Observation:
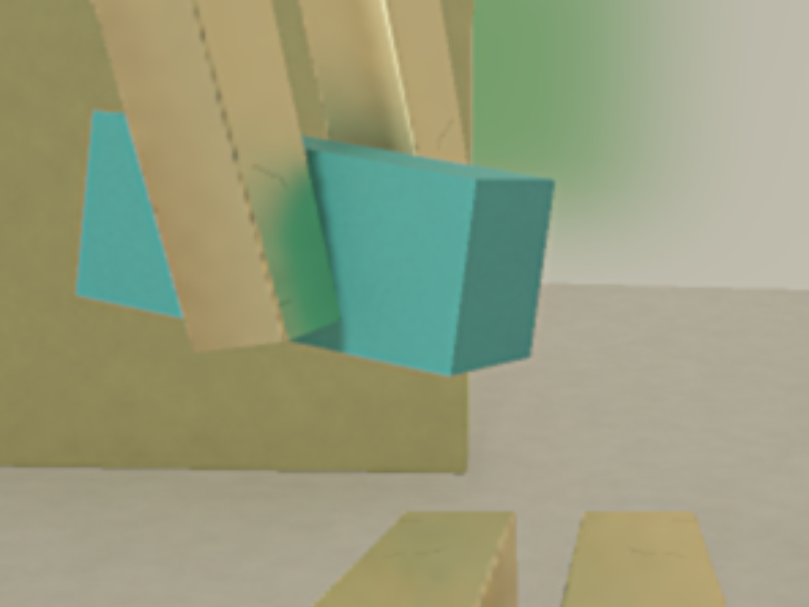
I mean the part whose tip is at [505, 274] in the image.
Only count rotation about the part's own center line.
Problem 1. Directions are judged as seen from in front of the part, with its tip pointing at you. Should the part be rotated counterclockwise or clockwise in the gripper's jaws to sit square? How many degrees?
counterclockwise, 8°
